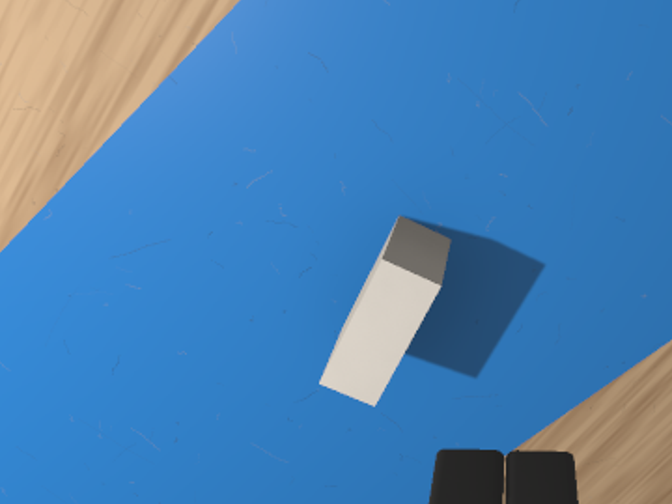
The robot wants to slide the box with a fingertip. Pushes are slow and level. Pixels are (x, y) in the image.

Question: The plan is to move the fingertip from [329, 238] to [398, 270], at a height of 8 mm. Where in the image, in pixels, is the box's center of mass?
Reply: [387, 309]

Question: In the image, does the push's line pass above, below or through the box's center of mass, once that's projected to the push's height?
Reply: Above it

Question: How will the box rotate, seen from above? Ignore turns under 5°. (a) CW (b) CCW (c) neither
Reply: a
